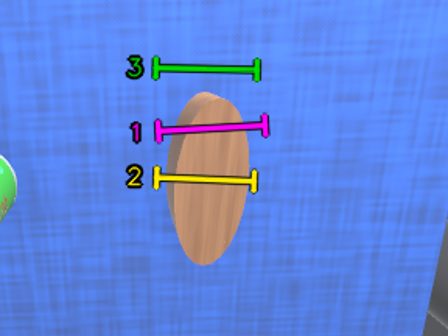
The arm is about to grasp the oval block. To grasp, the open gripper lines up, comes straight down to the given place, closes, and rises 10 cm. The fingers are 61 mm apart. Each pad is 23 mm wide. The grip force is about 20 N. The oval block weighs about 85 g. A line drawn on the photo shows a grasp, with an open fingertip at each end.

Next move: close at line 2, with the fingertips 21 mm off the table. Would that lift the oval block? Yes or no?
Yes
